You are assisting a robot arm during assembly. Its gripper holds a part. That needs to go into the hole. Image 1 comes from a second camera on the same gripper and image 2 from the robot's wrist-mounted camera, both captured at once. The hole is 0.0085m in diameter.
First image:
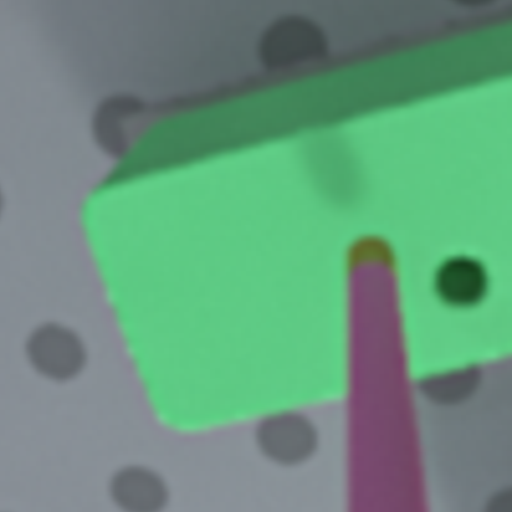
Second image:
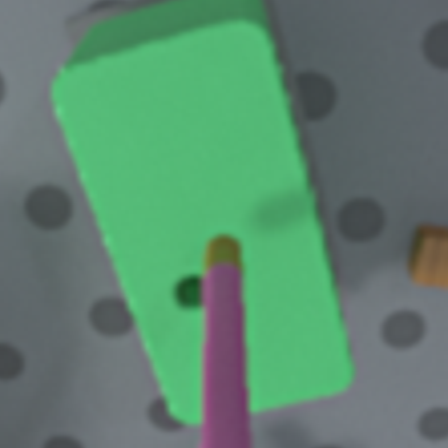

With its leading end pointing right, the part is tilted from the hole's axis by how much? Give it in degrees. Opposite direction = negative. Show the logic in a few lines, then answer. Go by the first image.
Leading end at [370, 256]
50 mm back along its center line: [380, 412]
If it were straight, that would be at [355, 416]
The difference has a component of 25.9 px right
At about 9.23 px/mm, that's 25.9 / 9.23 = 2.8 mm
Its back end leans asin(2.8 / 50) = 3° that way, so its leading end points left
Final answer: -3

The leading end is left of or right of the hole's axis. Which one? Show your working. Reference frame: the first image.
Leading end at [370, 256], hole at [461, 281]
Gap along the axis ≈ 6.1 mm
Pushed straight in, it lands at [371, 243]
Its miss has a component of 89.3 px left
Scale that way ≈ 6.45 px/mm
Offset = 89.3 / 6.45 = 13.8 mm
Final answer: left

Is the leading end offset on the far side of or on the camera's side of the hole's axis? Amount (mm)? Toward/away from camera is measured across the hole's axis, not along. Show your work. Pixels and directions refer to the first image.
The first image: leading end at [370, 256], hole at [461, 281]
The second image: leading end at [223, 248], hole at [194, 293]
Let g be the gap along the axis, d the offset away from the first image's camera, and s the offset to the right in the first image
s ≈ -13.8 mm
In the first image it looks -5.2 mm out along the axis: 0.37 g + 0.92 d + 0.1 s = -5.2
In the second image it looks -9.6 mm out along the axis: 0.48 g + 0.08 d + 0.87 s = -9.6
Solving: g = 6.1 mm, d = -6.6 mm
Final answer: camera's side, 6.6 mm
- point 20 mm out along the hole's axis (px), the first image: [467, 334]
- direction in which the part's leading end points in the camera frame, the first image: [-0.06, -0.25, 0.97]
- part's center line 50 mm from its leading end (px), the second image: [225, 403]
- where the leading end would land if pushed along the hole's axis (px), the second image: [223, 235]
